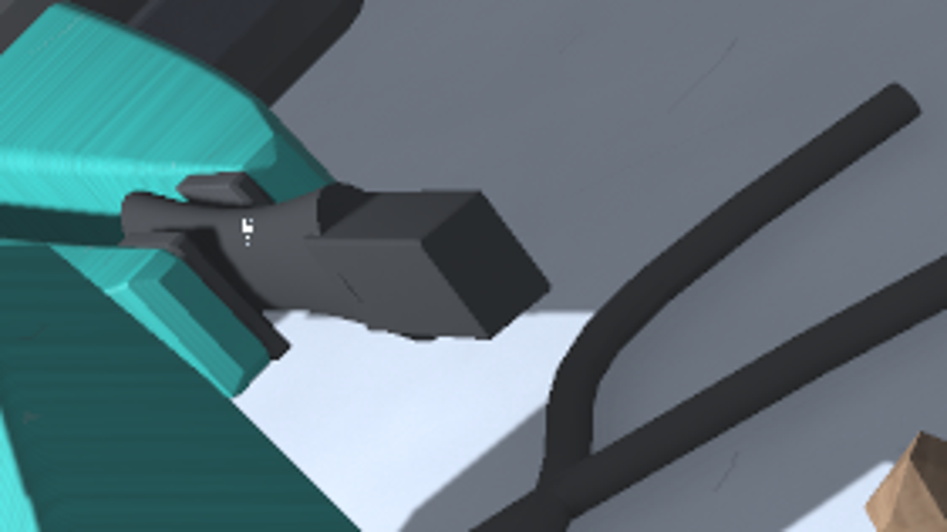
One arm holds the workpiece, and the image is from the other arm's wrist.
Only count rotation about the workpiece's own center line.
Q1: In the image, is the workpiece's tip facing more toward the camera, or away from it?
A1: toward
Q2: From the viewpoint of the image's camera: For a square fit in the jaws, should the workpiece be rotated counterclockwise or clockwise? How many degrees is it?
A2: 6° counterclockwise
